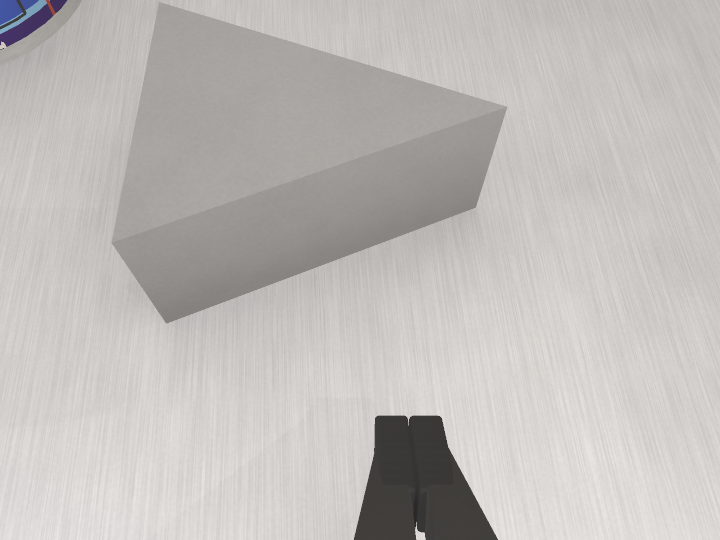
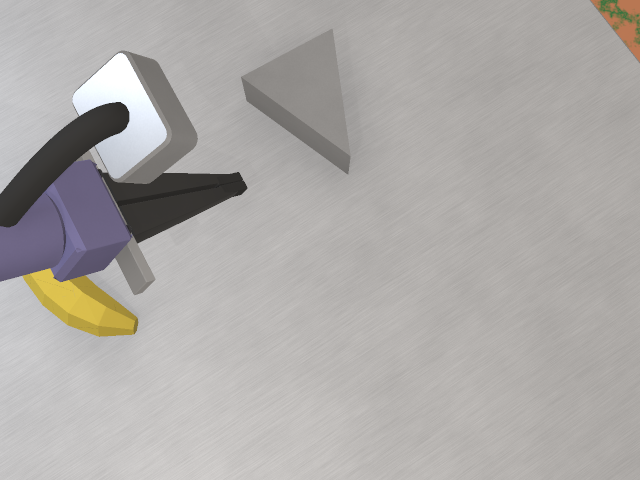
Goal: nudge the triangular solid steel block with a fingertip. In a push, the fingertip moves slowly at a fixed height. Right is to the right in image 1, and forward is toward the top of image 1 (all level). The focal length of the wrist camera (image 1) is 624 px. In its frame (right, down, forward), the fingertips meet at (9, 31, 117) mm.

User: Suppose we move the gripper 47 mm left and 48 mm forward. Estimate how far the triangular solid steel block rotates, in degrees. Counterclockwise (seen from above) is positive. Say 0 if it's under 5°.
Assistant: -22

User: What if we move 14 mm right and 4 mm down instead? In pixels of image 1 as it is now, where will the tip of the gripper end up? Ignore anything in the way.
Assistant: (475, 439)

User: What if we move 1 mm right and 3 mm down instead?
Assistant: (414, 438)
